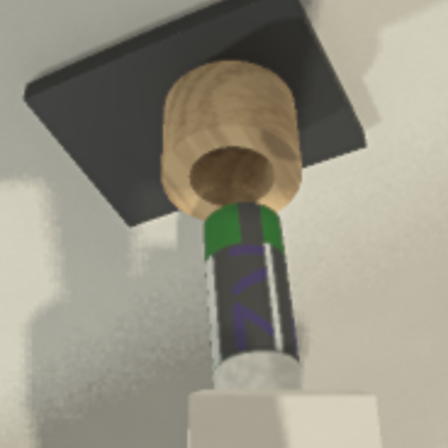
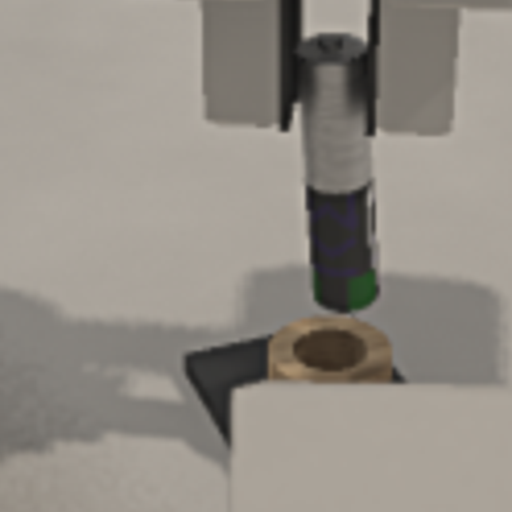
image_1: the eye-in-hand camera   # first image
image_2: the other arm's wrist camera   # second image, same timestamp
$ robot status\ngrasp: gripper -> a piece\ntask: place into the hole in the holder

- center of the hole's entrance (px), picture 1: x=232, y=177
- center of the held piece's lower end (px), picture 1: x=241, y=224
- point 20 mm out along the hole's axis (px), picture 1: x=236, y=286
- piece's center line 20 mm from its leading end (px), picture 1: x=255, y=354
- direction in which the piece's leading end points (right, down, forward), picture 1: [-0.05, -0.82, 0.57]
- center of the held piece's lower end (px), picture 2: x=346, y=295
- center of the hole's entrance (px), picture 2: x=330, y=349
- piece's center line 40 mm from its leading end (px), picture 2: x=332, y=71
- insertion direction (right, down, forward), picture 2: [0.01, 0.85, 0.53]
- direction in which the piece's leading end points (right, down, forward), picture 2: [0.09, 0.82, 0.57]
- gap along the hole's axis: 11.3 mm
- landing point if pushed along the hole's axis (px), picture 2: x=344, y=353
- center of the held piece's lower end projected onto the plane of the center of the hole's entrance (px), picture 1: x=239, y=165
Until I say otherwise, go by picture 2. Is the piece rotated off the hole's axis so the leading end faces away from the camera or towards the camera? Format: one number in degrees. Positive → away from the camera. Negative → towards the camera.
2.9
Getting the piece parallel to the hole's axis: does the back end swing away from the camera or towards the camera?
away
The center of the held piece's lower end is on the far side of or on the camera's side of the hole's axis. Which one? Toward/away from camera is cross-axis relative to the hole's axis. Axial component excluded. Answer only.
camera's side
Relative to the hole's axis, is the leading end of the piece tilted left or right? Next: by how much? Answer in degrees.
right, 4.3°
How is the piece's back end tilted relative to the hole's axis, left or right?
left
